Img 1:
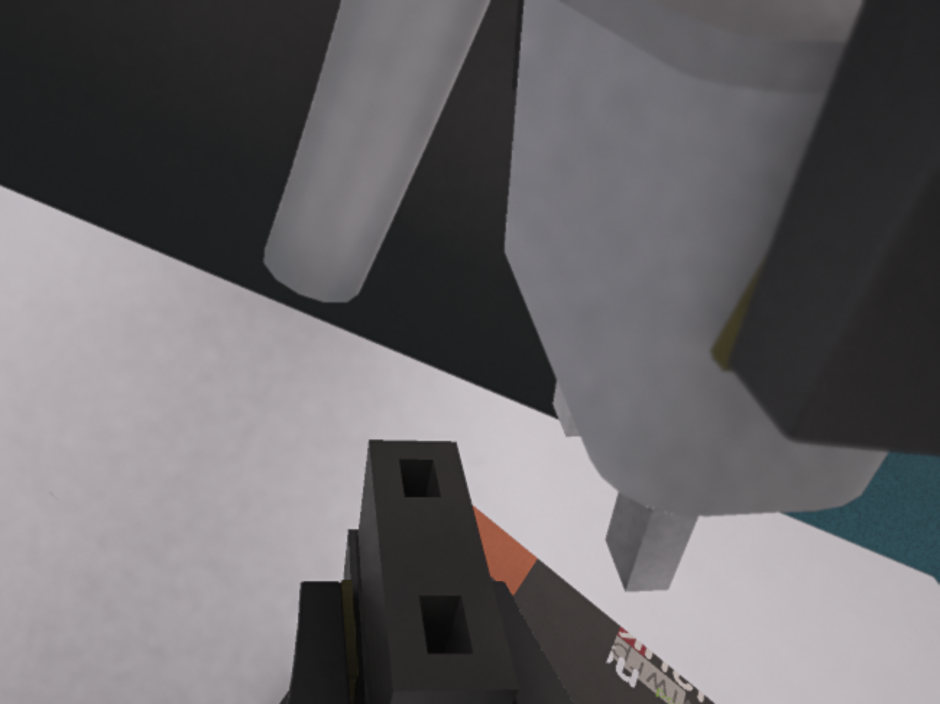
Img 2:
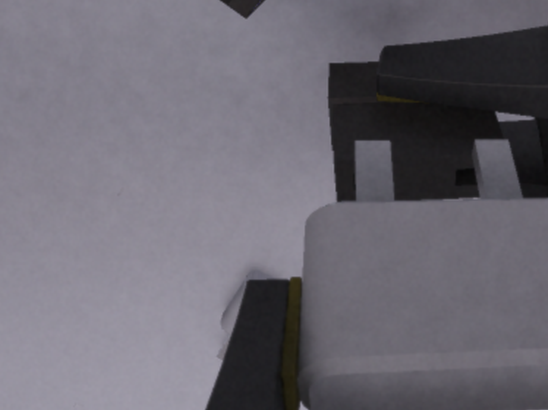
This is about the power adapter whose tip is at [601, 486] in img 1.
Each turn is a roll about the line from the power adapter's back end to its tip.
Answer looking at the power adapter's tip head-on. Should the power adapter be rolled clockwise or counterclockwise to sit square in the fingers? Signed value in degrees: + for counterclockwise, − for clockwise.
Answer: 0

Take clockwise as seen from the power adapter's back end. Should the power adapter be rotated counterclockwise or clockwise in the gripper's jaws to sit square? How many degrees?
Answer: 0 deg
